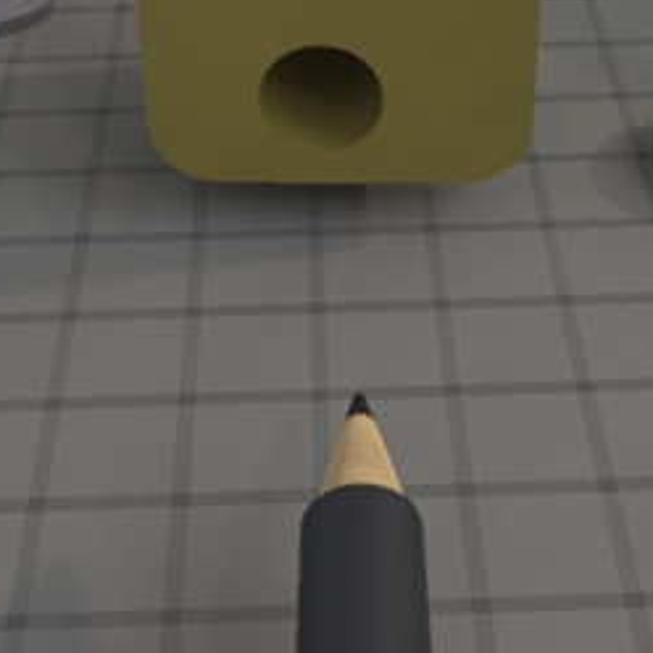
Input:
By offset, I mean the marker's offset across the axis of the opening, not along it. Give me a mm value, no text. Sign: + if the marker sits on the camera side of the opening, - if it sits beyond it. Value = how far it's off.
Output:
-4

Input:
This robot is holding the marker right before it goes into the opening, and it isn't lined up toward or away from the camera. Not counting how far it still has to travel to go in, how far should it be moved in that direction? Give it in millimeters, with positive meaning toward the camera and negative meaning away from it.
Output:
+4 mm

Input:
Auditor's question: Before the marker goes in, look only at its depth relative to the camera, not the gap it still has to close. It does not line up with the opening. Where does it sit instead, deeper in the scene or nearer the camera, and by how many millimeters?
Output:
Deeper in the scene, 4 mm

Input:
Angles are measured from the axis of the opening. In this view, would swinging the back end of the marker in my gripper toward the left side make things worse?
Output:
No

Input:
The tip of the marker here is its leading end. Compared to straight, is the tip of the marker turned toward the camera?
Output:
No

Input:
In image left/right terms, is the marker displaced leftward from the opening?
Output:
No

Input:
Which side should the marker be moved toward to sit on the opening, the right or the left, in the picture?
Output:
left
